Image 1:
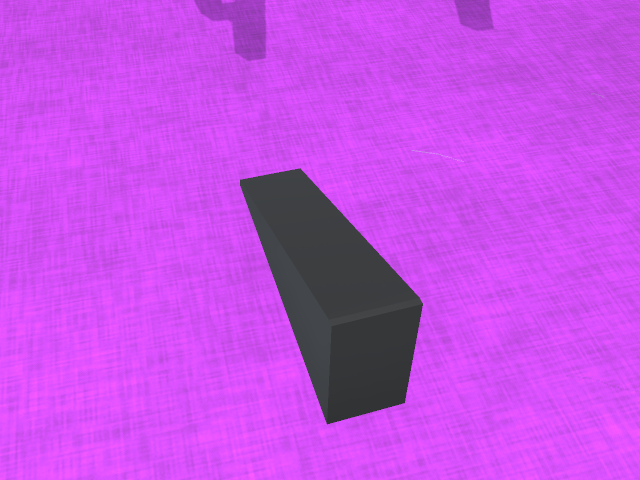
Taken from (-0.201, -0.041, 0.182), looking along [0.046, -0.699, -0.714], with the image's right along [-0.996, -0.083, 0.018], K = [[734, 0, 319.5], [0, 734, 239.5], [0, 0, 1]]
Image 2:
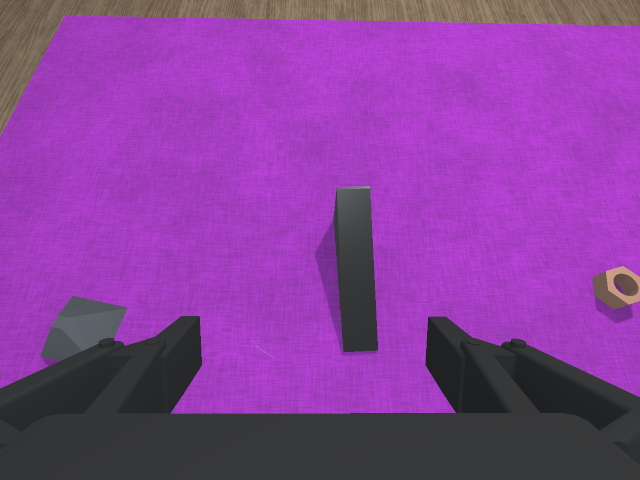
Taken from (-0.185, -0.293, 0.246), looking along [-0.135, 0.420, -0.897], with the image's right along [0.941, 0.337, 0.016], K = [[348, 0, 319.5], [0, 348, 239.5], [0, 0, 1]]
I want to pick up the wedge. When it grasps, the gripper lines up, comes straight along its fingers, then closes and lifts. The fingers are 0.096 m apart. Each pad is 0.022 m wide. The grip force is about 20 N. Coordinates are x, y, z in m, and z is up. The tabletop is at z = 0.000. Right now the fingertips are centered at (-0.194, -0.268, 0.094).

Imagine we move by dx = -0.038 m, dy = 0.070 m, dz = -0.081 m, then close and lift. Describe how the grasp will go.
A finger hits the wedge on the way in.

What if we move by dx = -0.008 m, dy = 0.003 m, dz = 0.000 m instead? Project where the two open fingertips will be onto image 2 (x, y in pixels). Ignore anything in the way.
(187, 326) and (409, 327)

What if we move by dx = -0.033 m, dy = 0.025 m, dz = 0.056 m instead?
(96, 201) and (394, 203)

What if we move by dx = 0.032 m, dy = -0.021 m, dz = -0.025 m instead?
(258, 421) and (471, 420)

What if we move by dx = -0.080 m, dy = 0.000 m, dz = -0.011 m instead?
(59, 287) and (258, 288)
